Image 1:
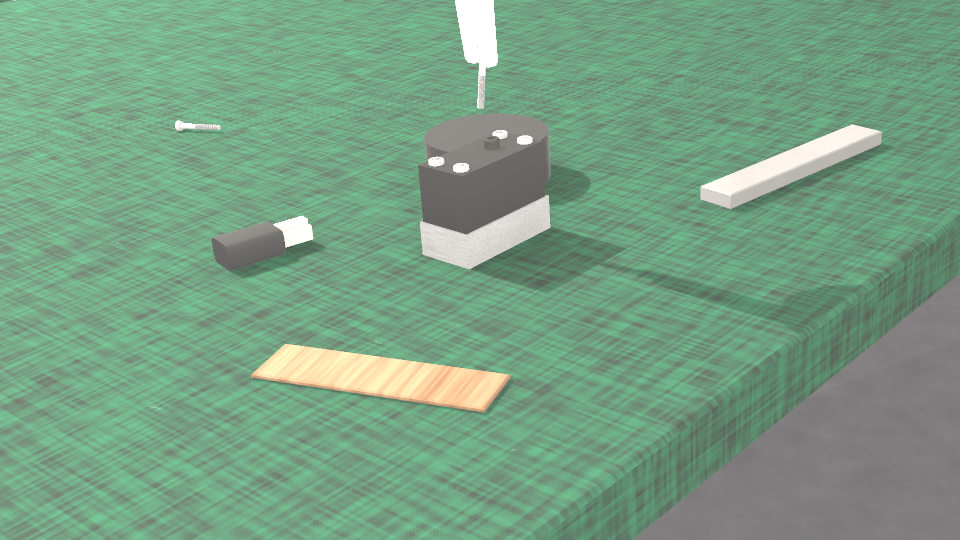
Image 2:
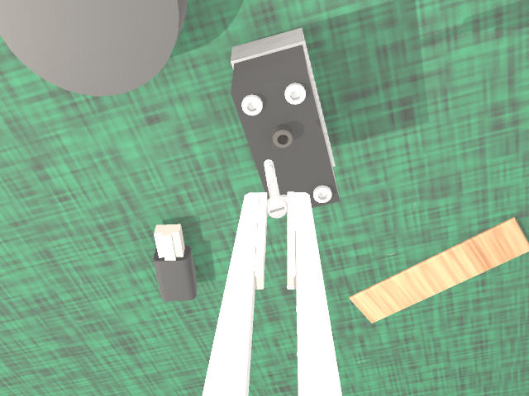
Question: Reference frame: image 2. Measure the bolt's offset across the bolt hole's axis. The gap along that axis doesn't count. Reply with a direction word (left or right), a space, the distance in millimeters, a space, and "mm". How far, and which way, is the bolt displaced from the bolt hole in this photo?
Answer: left 4.9 mm
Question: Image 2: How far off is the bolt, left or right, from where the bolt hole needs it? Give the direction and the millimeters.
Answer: 4.9 mm left
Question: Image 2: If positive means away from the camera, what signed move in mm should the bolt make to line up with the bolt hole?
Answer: -1.0 mm
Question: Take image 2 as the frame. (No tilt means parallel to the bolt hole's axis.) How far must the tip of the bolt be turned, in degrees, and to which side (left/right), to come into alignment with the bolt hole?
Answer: 4 degrees, right
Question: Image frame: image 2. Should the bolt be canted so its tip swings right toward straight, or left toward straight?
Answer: Right
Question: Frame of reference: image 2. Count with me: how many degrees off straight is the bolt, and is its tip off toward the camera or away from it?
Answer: 4 degrees, away from the camera.
